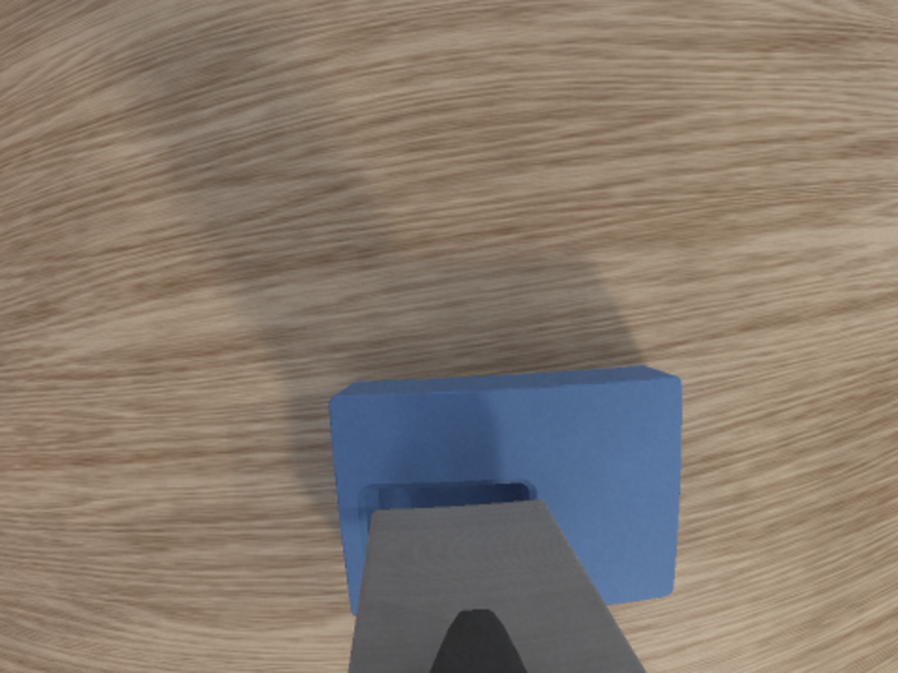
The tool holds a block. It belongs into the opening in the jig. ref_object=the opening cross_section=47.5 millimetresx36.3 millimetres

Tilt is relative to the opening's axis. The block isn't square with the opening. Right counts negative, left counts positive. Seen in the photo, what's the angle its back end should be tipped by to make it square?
6°

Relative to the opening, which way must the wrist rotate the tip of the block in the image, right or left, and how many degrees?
Right, 6 degrees

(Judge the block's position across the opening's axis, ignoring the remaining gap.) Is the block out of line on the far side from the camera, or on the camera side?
On the camera side, 2.8 mm.

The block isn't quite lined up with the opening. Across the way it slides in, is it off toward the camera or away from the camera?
toward

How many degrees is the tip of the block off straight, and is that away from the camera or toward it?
3°, toward the camera

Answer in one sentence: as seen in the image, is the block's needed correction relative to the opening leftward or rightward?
Its needed correction is leftward.

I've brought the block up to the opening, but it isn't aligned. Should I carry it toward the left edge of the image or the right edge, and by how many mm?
The left edge, 3.6 mm
